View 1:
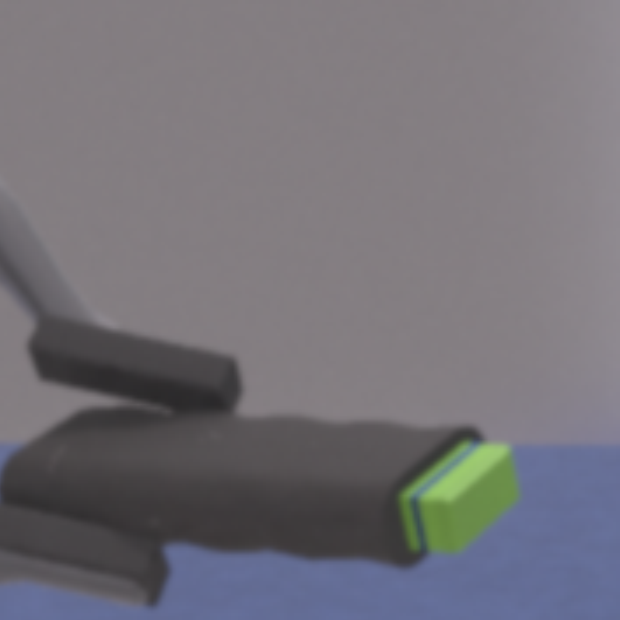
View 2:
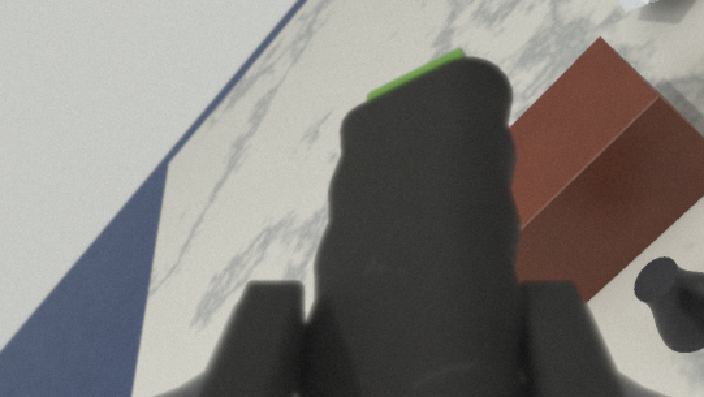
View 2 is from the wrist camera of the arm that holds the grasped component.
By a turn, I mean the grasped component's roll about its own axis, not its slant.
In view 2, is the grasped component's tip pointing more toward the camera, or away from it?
away
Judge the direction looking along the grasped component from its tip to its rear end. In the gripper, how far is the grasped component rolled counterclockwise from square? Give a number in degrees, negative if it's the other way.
-32
